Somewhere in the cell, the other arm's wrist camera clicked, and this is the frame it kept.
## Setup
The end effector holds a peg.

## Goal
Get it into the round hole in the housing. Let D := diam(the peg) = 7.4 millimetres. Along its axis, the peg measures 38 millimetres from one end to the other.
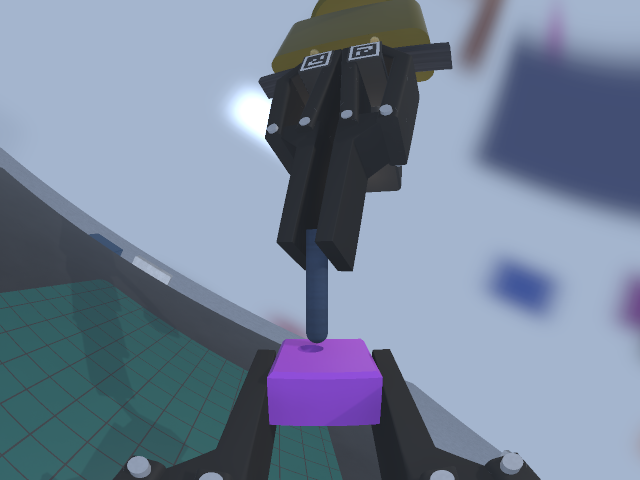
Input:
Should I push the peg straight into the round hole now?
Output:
No. Move the peg 2 mm to the left and 4 mm nearer to the camera. Then guide it straight in.
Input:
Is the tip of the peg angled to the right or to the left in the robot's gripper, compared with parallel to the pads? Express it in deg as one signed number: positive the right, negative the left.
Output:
0
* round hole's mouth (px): (310, 348)
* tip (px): (317, 342)
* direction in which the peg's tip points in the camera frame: [0.00, 1.00, -0.05]
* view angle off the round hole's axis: 73°
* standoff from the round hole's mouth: 1 mm
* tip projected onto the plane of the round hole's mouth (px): (317, 345)
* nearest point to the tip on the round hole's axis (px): (310, 346)
